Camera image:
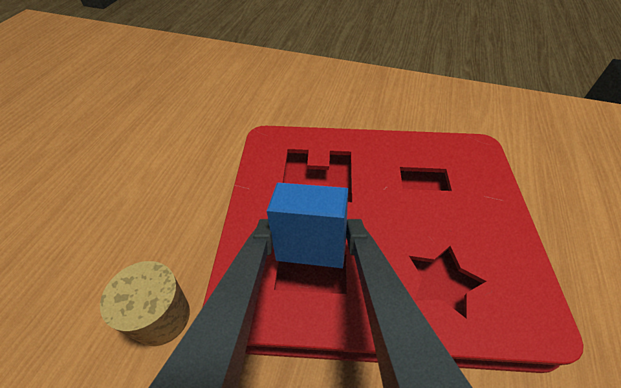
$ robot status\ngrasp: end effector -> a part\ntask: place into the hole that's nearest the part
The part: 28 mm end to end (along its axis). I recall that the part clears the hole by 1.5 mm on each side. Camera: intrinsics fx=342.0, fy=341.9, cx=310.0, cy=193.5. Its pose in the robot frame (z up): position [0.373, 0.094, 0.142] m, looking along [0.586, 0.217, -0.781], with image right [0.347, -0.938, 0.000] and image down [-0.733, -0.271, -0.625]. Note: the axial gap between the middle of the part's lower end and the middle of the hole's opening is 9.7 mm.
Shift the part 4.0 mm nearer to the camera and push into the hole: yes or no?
No. Tilt the part's top 3° to the right and 8° nearer to the camera, pivoting on its leading end. Turn it 6° anticlockwise, as seen from its top. Then make that move, and guide it straight in.
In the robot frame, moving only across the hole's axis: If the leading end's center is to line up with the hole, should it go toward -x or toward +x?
-x
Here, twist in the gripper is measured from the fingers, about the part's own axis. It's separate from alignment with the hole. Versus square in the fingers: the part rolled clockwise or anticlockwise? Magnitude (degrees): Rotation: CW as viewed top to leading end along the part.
10° clockwise
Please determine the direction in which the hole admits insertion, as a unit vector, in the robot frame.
[0.00, 0.00, -1.00]
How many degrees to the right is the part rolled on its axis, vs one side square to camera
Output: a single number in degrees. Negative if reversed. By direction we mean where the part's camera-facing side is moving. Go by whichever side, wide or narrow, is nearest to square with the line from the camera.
-13
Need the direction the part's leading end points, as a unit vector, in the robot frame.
[-0.12, -0.10, -0.99]
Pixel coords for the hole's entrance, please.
x=311, y=271
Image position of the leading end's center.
x=312, y=250
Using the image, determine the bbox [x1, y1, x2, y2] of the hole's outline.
[274, 250, 347, 294]
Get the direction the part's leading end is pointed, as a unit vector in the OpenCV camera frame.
[0.05, 0.73, 0.68]
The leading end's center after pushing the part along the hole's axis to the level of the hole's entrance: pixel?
x=312, y=262
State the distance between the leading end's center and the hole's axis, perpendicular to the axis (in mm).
4.0
